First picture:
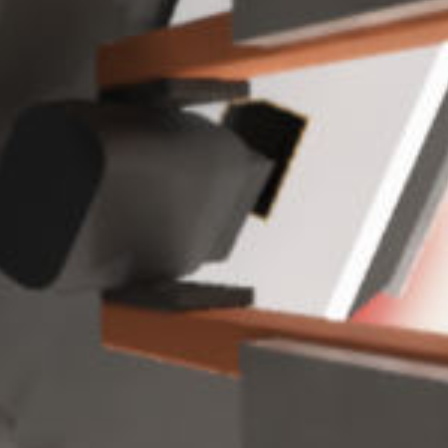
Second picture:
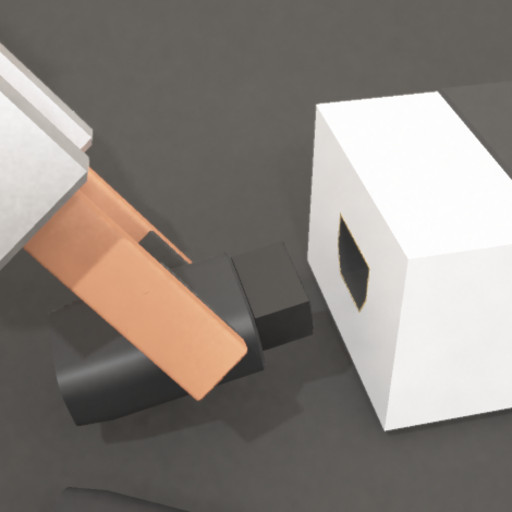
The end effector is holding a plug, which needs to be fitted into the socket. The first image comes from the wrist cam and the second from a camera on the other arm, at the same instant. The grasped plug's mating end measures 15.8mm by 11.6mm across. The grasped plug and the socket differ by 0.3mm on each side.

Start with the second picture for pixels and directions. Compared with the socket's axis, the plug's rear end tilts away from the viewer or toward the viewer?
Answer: away
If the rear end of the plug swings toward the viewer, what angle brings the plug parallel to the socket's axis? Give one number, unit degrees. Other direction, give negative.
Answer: 6
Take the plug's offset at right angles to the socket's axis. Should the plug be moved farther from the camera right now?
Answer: Yes
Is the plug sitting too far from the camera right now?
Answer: No
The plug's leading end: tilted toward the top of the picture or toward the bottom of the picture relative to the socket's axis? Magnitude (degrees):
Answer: 9° up
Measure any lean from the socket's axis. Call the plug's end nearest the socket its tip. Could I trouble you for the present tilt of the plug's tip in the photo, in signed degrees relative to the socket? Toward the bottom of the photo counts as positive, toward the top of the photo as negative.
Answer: -9°
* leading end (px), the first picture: [218, 193]
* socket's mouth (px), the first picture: [250, 154]
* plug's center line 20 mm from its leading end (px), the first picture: [146, 194]
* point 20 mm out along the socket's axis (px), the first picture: [212, 158]
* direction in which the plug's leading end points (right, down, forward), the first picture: [0.55, 0.00, 0.83]
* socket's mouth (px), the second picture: [352, 266]
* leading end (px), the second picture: [300, 291]
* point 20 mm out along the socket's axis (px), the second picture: [247, 281]
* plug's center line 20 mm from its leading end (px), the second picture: [193, 326]
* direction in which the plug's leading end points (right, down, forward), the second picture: [0.95, -0.29, 0.12]
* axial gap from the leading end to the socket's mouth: 1.16 cm
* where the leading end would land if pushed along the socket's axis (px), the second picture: [361, 282]
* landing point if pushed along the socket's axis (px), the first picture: [240, 188]
